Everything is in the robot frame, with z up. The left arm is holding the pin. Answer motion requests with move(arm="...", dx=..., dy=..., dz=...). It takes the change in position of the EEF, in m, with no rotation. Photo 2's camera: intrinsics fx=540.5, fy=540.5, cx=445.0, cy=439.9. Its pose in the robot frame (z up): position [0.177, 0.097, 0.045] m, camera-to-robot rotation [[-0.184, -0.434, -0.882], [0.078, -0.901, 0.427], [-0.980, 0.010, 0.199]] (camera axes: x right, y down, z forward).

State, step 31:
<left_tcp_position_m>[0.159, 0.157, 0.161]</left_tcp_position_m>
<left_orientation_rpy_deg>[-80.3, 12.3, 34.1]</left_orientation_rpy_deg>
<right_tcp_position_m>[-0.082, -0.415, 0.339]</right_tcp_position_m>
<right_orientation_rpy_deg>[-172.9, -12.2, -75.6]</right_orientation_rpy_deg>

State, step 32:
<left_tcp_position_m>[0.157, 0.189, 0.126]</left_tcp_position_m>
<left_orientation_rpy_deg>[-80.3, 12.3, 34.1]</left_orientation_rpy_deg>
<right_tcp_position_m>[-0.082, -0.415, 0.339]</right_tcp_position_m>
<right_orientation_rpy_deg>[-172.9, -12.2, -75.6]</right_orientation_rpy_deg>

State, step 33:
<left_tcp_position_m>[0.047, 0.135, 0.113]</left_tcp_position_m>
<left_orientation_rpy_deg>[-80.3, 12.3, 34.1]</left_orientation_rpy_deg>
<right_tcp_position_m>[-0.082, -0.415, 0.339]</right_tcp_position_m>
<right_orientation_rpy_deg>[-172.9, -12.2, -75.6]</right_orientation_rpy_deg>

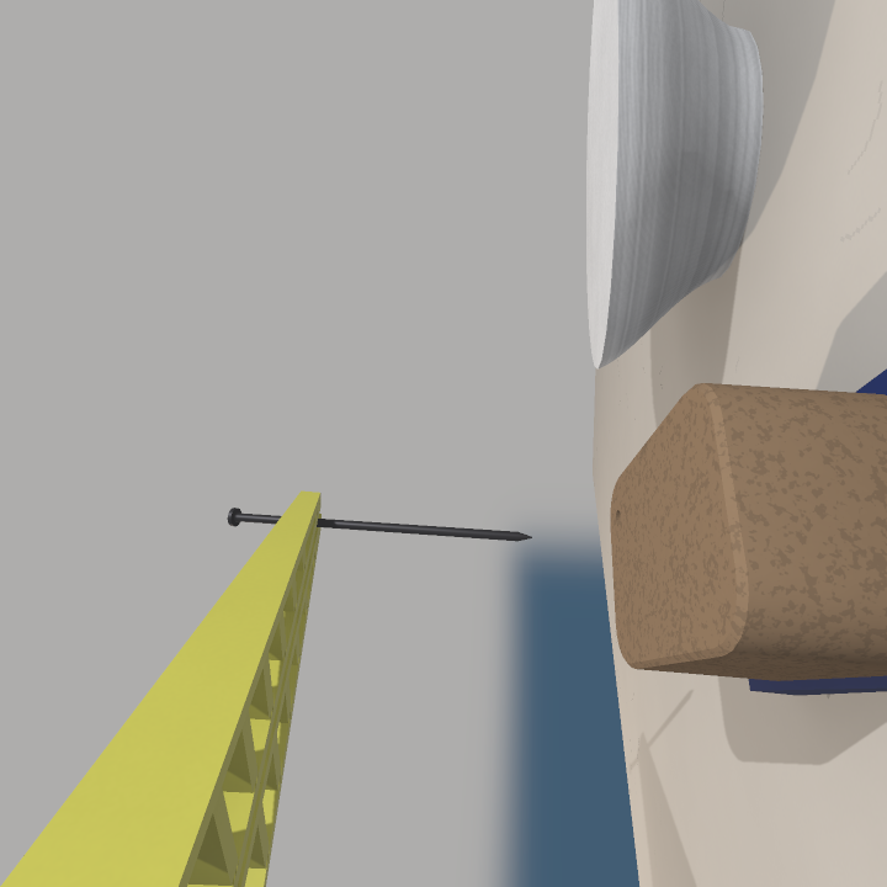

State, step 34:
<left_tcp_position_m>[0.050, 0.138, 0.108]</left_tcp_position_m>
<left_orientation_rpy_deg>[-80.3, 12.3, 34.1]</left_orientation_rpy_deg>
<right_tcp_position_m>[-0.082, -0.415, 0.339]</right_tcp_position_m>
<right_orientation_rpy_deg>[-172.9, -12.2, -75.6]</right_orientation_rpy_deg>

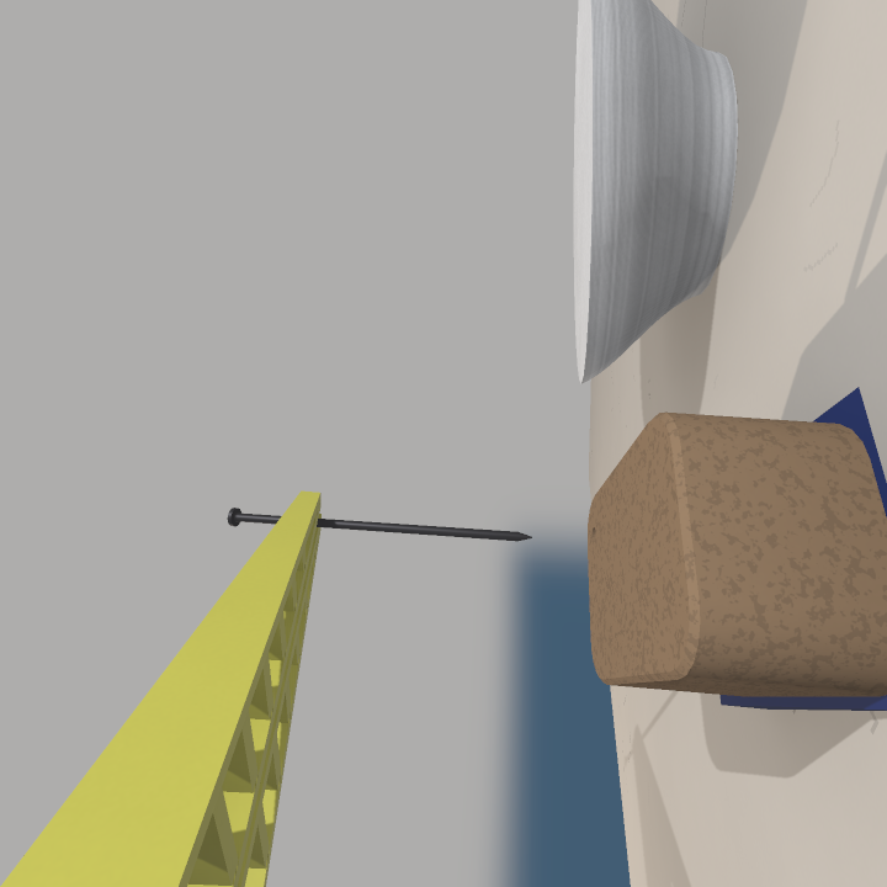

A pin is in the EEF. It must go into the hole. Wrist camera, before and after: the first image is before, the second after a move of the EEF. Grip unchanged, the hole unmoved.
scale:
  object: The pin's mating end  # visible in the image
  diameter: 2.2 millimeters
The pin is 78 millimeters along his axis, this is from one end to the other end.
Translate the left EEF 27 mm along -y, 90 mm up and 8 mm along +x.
move(arm="left", dx=0.008, dy=-0.027, dz=0.090)
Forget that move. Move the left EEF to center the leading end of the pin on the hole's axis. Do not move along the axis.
move(arm="left", dx=0.002, dy=0.001, dz=0.000)
